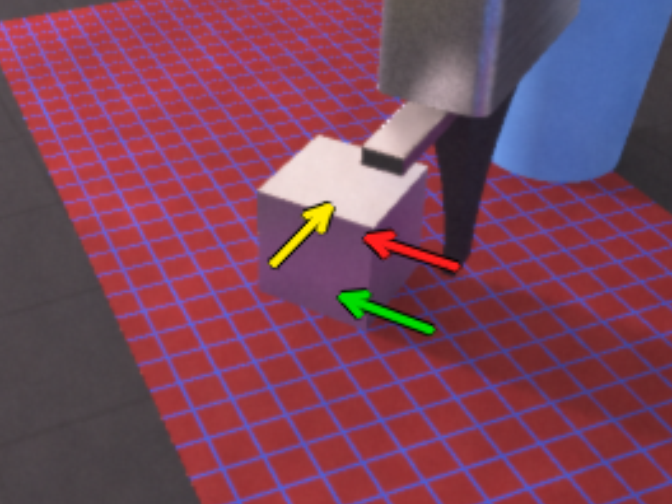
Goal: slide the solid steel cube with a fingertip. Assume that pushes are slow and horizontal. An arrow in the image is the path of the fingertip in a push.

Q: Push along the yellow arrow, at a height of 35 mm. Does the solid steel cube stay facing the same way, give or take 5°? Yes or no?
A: Yes
